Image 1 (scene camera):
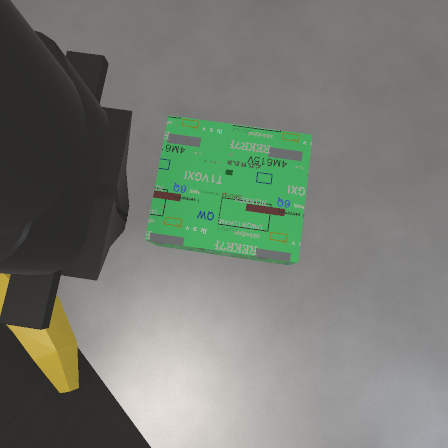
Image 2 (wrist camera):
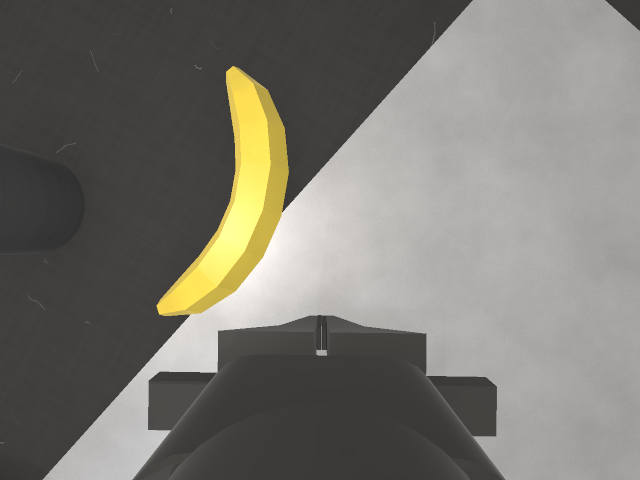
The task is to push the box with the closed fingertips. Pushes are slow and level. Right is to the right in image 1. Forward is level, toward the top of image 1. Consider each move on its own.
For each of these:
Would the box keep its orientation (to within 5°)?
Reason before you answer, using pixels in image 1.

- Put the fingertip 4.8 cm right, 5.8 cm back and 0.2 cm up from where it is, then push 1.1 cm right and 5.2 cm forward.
Center of mass: (230, 193)
Path: (202, 324) to (223, 227)
The line of the push goes through the center of mass.
That leaves almost no lever to turn it.
Answer: Yes.

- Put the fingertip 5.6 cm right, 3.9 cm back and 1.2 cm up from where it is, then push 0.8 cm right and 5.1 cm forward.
Center of mass: (230, 193)
Path: (216, 287) to (231, 189)
The line of the push goes through the center of mass.
That leaves almost no lever to turn it.
Answer: Yes.

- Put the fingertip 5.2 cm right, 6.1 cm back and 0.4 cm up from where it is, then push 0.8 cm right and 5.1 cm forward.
Center of mass: (230, 193)
Path: (210, 331) to (224, 234)
The line of the push goes through the center of mass.
That leaves almost no lever to turn it.
Answer: Yes.

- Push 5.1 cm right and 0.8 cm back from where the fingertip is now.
Center of mass: (230, 193)
Path: (118, 217) to (209, 230)
Looking along the push, its line passes 2.1 cm right of the center of mass.
Pushing on the right turns it counterclockwise.
Answer: No.

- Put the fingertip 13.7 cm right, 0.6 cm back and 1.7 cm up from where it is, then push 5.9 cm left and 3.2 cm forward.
Center of mass: (230, 193)
Path: (375, 221) to (259, 161)
Looking along the push, its line passes 2.0 cm right of the center of mass.
Pushing on the right turns it counterclockwise.
Answer: No.

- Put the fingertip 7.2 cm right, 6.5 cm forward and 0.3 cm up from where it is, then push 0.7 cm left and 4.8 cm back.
Center of mass: (230, 193)
Path: (245, 106) to (233, 184)
Looking along the push, its line passes 0.1 cm left of the center of mass.
That leaves almost no lever to turn it.
Answer: Yes.

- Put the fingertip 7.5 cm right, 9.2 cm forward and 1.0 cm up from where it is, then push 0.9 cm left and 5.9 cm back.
Center of mass: (230, 193)
Path: (250, 58) to (235, 155)
The line of the push goes through the center of mass.
That leaves almost no lever to turn it.
Answer: Yes.

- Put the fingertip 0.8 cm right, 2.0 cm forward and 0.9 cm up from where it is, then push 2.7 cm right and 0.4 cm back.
Center of mass: (230, 193)
Path: (128, 178) to (177, 185)
The line of the push goes through the center of mass.
That leaves almost no lever to turn it.
Answer: Yes.
